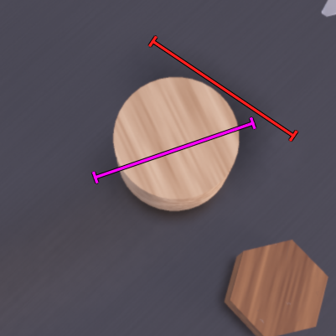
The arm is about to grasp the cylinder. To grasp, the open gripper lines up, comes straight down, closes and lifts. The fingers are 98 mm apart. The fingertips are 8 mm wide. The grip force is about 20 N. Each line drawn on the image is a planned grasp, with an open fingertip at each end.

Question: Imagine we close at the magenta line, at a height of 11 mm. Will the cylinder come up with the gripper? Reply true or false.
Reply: true
